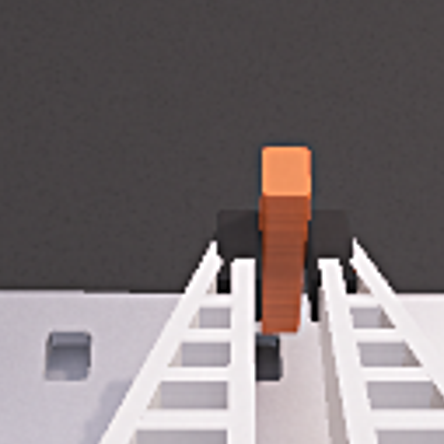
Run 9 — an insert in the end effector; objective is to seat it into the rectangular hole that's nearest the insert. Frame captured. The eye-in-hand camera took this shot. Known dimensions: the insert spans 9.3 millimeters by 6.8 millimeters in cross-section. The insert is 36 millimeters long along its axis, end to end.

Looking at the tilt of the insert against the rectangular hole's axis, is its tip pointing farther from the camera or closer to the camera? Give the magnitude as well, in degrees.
2 degrees farther
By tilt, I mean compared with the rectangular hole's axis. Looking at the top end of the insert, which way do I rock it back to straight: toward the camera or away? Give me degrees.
Away from the camera, 2°
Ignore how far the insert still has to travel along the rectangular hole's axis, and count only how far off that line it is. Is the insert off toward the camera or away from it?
away
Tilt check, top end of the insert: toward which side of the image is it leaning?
Left
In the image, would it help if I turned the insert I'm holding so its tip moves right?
No
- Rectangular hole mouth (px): (259, 355)
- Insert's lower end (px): (279, 311)
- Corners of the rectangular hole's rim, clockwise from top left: (238, 332), (278, 333), (282, 379), (240, 379)
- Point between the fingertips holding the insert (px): (282, 231)
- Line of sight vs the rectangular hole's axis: 33 degrees
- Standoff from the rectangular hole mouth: 8.5 mm
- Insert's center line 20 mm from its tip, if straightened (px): (291, 237)
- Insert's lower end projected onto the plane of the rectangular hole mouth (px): (274, 339)
